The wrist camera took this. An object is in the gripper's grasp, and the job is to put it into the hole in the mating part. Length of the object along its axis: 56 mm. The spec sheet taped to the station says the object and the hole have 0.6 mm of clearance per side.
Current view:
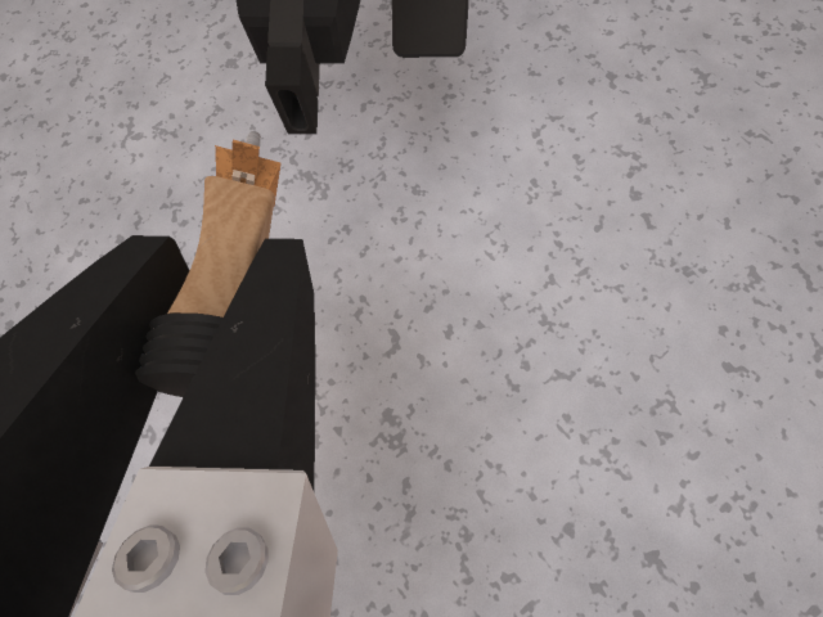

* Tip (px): [254, 149]
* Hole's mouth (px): [293, 112]
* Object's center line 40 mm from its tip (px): [218, 305]
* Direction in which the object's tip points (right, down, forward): [0.02, -0.91, 0.42]
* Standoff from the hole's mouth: 10.2 mm
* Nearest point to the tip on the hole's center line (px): [291, 151]
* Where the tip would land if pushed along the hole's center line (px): [256, 110]
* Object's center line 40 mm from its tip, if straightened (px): [242, 319]
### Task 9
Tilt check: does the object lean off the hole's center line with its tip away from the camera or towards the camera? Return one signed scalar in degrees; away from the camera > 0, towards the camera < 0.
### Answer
13
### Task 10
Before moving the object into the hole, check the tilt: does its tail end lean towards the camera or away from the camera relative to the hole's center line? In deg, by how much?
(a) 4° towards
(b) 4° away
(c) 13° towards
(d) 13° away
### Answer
c
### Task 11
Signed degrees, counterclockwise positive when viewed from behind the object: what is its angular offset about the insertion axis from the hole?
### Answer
-20
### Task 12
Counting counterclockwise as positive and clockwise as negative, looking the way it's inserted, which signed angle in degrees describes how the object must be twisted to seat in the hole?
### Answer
20°
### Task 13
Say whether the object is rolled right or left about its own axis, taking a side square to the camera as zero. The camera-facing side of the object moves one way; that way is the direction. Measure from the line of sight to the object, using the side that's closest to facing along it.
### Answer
Left
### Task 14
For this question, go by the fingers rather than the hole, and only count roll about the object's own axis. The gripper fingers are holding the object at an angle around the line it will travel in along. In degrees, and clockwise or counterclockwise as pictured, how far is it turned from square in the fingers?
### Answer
20 degrees, clockwise
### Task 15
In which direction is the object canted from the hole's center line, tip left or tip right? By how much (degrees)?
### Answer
Right, 6°
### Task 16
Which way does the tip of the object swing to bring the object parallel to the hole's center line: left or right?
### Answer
Left
